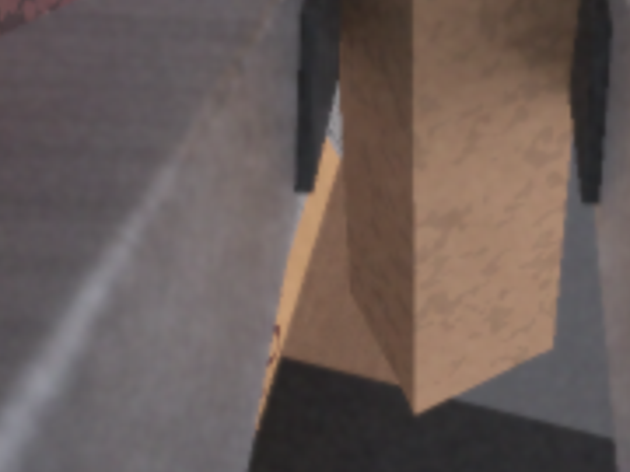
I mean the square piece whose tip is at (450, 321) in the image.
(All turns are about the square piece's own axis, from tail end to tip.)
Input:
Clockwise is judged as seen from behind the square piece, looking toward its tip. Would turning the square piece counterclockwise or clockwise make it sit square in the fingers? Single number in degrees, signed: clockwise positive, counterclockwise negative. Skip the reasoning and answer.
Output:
29

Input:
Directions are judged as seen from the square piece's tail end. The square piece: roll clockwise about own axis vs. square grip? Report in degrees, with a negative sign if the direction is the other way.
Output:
-29

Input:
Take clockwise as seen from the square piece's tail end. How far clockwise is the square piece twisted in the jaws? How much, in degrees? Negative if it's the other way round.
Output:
-29

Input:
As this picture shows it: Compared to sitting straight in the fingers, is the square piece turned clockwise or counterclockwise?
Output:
counterclockwise
